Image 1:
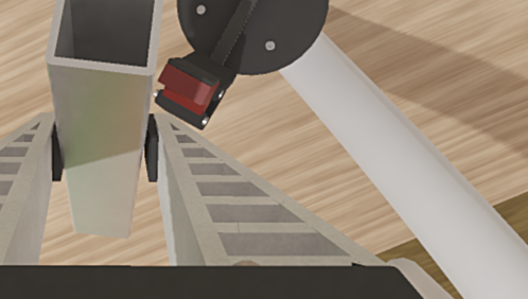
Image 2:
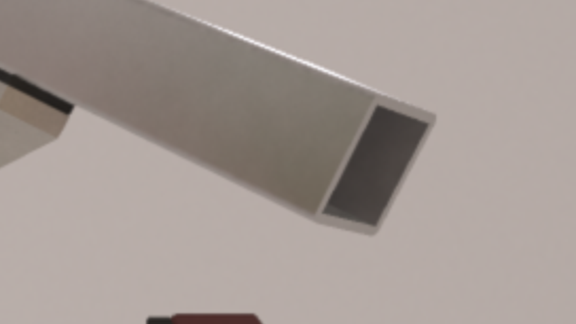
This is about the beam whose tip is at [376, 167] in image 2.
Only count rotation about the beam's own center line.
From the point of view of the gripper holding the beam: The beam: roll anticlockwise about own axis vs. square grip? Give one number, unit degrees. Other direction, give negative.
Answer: -7

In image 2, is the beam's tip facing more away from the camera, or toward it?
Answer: Toward
